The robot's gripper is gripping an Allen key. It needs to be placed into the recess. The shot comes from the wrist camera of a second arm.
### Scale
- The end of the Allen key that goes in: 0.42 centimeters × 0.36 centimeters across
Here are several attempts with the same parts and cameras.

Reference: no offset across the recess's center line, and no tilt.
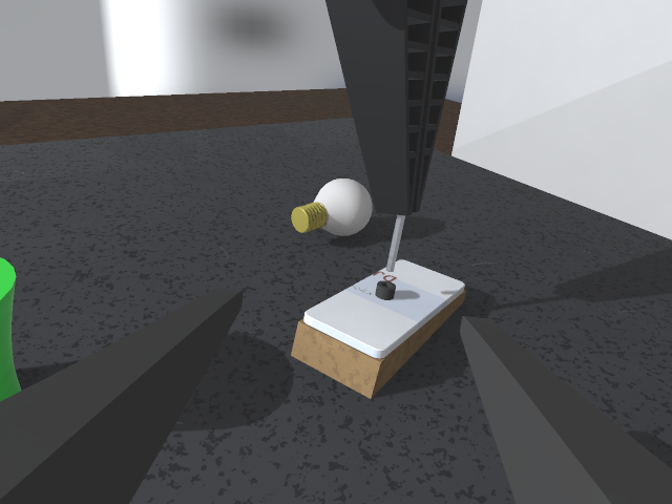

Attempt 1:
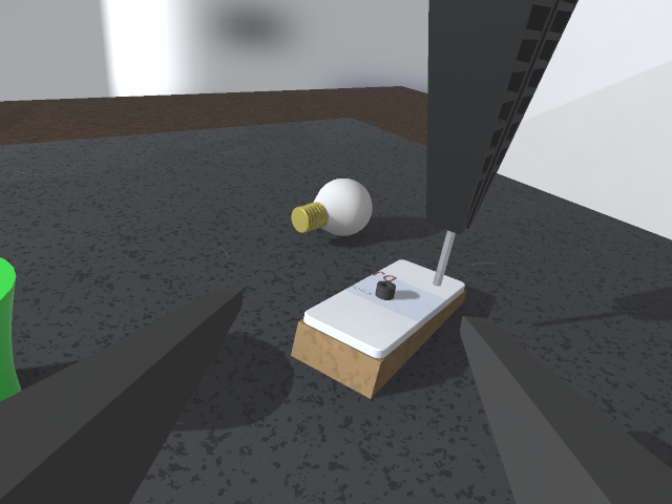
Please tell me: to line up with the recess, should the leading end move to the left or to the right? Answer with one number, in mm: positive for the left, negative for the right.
23
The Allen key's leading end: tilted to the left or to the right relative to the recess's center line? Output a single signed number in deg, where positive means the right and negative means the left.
-1.0
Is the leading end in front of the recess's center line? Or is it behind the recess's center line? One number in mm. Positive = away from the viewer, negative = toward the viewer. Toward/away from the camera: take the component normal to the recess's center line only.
-7
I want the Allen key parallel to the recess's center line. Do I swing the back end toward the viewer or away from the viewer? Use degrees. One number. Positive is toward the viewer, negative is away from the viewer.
-2.8
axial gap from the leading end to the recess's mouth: 9 mm

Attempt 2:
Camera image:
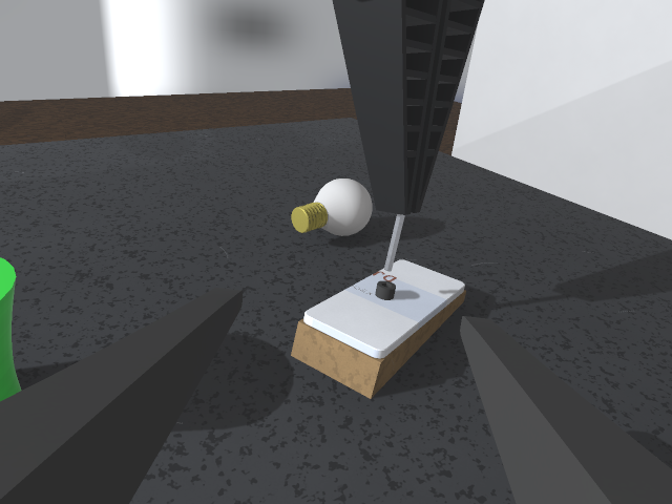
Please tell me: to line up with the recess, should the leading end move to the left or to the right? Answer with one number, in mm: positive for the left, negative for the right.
-1
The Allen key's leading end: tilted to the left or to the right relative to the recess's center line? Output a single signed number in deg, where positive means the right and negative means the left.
-1.7
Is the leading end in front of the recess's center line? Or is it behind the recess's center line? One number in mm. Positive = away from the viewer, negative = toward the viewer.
1
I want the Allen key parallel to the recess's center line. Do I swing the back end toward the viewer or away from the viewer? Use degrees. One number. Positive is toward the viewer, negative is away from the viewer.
0.4
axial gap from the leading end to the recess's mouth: 8 mm

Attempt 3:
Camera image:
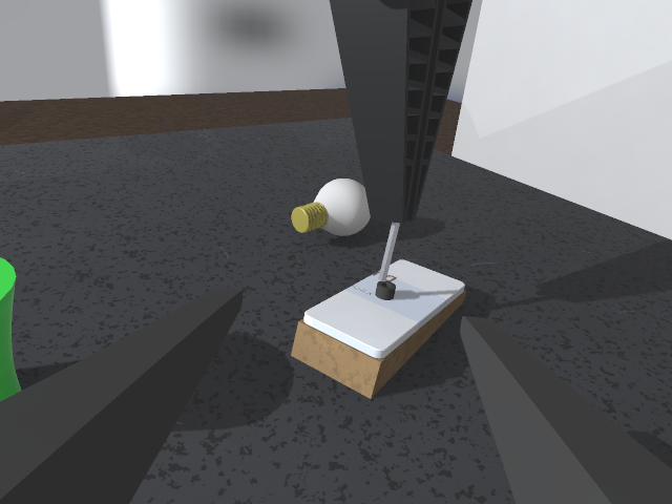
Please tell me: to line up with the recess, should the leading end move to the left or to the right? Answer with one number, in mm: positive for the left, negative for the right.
-3
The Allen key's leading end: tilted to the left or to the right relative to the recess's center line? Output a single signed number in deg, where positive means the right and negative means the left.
-2.0
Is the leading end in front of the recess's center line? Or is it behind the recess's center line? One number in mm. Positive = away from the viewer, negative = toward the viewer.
-1
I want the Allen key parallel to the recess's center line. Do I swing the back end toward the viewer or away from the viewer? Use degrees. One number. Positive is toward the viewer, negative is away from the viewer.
4.6
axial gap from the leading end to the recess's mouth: 3 mm

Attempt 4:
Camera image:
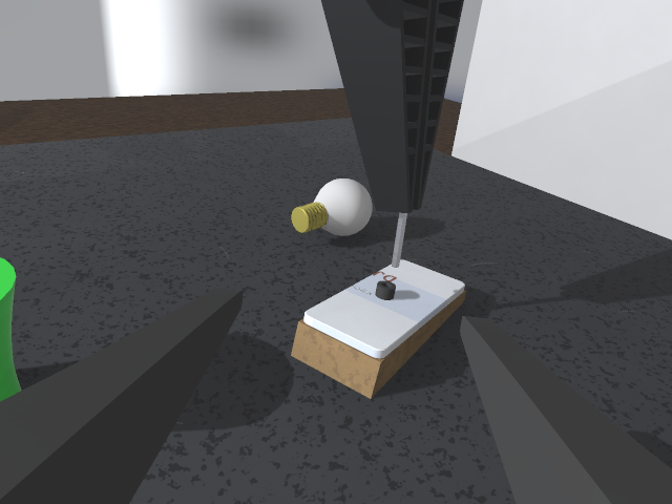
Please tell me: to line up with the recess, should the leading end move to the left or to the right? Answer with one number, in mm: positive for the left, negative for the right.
2
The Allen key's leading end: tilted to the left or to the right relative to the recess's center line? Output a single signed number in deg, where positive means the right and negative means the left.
2.9
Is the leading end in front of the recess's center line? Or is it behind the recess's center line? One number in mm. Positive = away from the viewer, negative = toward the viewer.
2
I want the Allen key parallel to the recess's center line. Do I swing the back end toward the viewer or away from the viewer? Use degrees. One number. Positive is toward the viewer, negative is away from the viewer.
-6.6
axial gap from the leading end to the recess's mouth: 10 mm

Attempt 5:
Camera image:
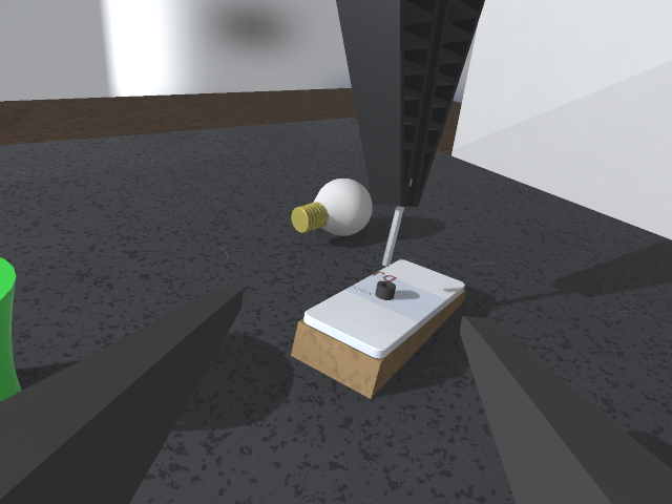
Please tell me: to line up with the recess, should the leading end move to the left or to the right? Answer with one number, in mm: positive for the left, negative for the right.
-2
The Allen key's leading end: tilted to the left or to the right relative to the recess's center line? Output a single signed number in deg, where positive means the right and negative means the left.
-2.3
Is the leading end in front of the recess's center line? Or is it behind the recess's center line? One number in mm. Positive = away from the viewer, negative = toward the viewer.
1
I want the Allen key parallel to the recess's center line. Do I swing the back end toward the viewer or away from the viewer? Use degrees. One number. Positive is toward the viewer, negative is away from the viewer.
7.4
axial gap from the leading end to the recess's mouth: 10 mm
